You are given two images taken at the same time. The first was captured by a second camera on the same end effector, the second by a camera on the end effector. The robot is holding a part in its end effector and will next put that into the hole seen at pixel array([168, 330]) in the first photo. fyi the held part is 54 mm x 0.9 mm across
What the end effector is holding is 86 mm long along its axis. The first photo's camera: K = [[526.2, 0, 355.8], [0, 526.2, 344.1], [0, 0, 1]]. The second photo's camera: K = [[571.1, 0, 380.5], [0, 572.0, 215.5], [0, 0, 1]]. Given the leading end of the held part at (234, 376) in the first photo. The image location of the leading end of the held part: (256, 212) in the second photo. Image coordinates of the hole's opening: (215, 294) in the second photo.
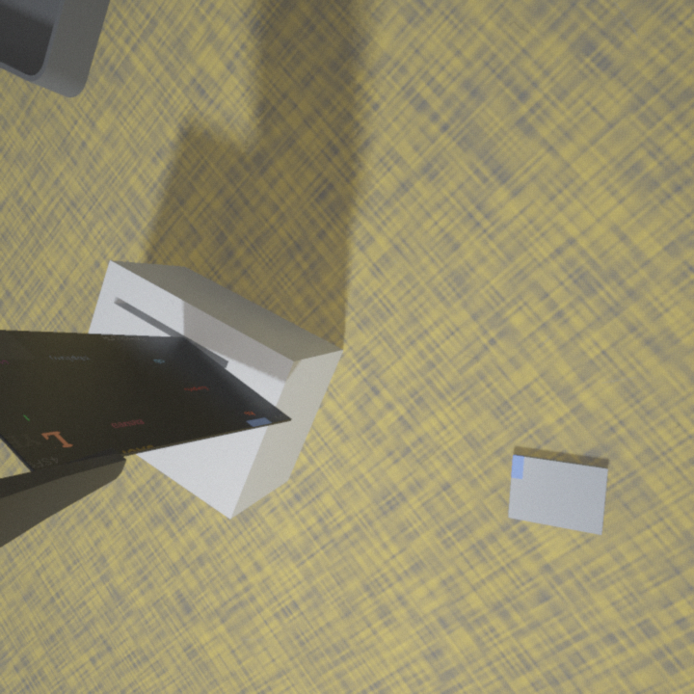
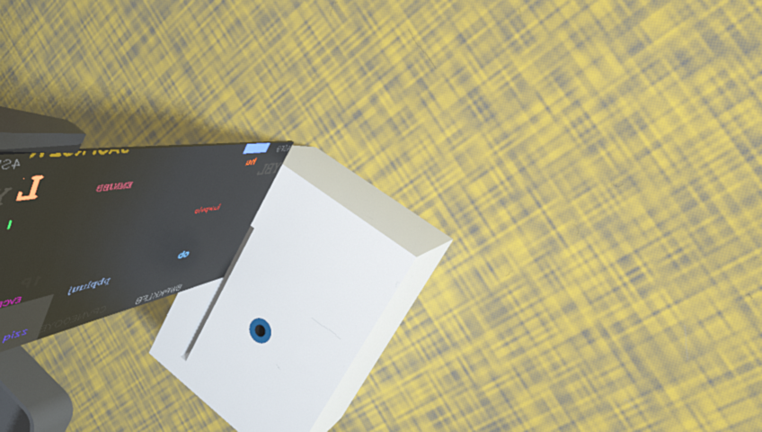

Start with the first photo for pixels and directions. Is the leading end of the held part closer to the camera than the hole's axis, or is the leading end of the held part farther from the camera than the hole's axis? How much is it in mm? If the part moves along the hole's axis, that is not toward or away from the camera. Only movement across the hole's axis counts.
Closer, 28 mm

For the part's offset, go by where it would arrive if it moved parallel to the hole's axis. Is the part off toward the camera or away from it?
toward

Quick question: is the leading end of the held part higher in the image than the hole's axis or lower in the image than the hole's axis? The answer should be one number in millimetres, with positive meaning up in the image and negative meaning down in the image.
-20

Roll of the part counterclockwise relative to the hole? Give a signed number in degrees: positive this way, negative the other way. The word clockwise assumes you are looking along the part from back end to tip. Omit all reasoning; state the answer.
-4

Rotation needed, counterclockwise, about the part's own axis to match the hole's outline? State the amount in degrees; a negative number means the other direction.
4

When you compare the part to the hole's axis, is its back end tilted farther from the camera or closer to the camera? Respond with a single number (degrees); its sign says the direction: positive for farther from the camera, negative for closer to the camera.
3

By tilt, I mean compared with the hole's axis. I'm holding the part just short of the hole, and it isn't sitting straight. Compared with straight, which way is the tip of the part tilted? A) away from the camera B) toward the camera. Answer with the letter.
B

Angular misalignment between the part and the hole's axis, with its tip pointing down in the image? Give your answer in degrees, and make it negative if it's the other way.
6

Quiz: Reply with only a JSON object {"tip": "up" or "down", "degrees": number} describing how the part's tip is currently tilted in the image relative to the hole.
{"tip": "down", "degrees": 6}

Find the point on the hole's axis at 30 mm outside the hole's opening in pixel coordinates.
(103, 336)

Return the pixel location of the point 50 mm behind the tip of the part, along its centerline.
(112, 384)

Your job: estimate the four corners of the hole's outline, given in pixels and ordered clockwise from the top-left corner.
(115, 296), (228, 361), (226, 368), (113, 303)

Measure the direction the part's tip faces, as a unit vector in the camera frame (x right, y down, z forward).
[0.43, 0.02, 0.90]

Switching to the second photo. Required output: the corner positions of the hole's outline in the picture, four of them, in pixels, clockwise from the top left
(247, 223), (254, 228), (185, 361), (179, 356)

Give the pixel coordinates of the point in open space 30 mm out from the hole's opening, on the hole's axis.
(150, 316)

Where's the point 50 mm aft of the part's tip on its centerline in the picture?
(120, 240)

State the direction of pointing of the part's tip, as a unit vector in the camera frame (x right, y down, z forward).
[0.45, -0.14, 0.88]

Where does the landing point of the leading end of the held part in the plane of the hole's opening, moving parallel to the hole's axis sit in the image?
(261, 211)

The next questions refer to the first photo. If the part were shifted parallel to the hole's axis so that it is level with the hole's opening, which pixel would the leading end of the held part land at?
(239, 375)

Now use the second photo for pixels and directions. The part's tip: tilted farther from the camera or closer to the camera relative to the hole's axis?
Closer

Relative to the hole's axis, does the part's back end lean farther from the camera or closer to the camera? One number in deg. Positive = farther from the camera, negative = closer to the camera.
7
